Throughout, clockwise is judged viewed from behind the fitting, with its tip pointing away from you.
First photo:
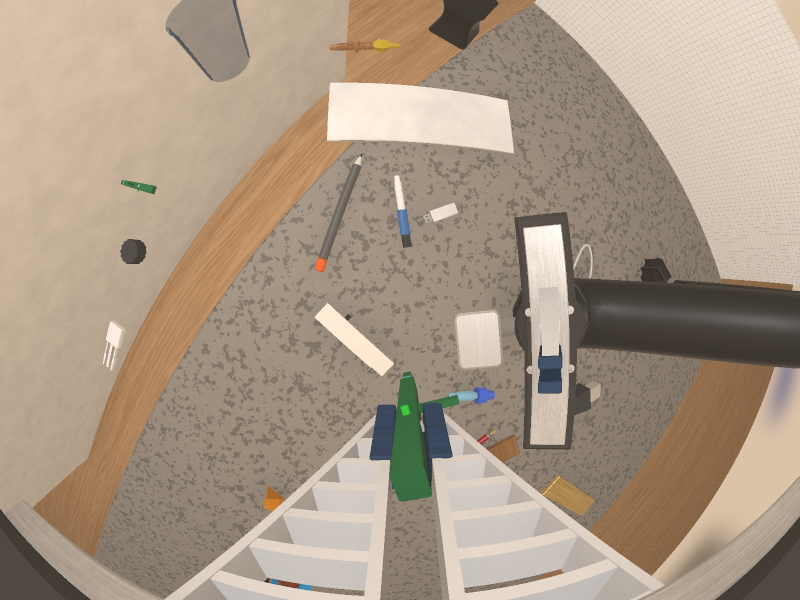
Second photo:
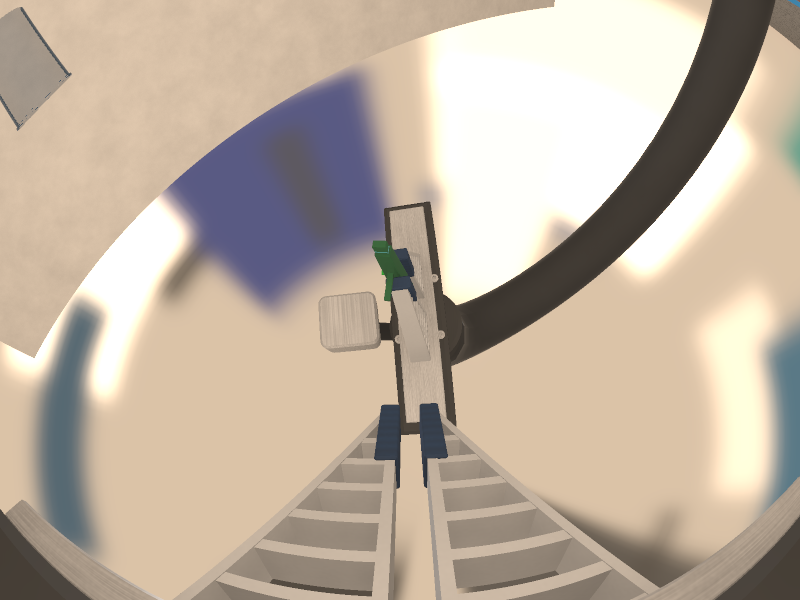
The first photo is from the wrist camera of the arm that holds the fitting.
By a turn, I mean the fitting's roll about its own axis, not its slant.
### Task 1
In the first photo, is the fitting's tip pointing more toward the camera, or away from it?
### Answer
Away
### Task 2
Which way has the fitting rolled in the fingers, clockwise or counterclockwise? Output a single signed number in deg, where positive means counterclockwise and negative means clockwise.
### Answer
12
